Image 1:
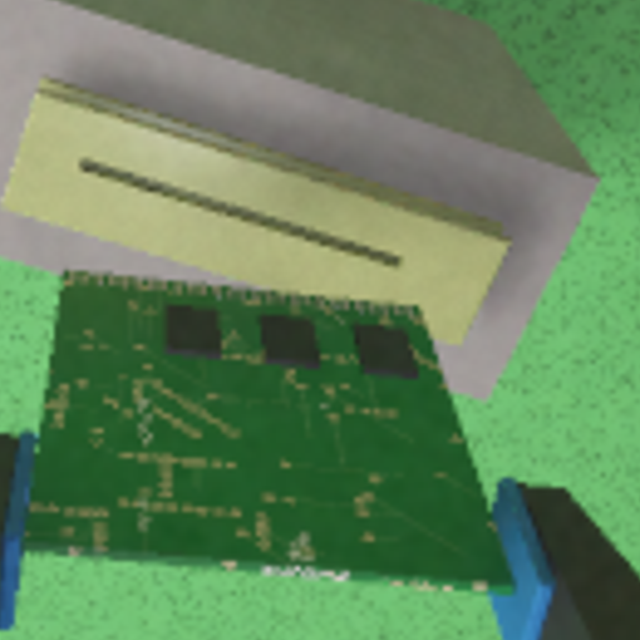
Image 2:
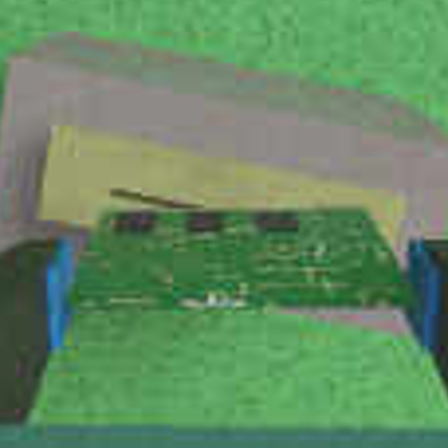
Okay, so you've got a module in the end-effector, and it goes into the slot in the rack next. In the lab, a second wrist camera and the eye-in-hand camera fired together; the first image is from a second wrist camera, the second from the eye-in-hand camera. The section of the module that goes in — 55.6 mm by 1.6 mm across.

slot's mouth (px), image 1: (244, 214)
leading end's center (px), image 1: (242, 292)
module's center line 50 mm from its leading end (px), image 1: (262, 477)
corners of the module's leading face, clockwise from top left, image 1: (68, 269), (415, 305), (413, 314), (67, 278)
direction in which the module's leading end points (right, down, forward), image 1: [-0.02, -0.46, 0.89]
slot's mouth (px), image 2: (230, 217)
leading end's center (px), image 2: (234, 211)
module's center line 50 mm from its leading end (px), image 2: (237, 273)
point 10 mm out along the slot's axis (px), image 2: (231, 227)
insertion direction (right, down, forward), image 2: [0.06, -0.38, 0.92]
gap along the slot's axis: 17.7 mm
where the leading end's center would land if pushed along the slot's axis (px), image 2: (233, 194)
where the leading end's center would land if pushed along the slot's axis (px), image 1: (237, 243)
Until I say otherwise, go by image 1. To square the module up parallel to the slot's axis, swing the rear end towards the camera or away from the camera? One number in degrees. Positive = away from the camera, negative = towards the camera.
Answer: 0
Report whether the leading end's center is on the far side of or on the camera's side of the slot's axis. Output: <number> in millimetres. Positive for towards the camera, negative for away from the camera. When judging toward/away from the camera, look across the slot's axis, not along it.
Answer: -5.0
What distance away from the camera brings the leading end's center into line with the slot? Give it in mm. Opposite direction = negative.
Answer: -5.0
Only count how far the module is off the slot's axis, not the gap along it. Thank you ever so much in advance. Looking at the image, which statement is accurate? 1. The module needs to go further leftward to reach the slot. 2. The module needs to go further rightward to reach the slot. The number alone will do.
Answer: 2
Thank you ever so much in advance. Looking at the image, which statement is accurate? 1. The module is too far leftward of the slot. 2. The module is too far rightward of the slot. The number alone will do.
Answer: 1
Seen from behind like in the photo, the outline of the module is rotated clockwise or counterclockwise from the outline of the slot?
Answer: counterclockwise
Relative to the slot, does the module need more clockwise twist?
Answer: Yes.
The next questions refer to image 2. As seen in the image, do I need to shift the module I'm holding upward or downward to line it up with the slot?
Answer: downward
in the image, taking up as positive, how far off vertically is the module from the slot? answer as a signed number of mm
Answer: +5.3 mm
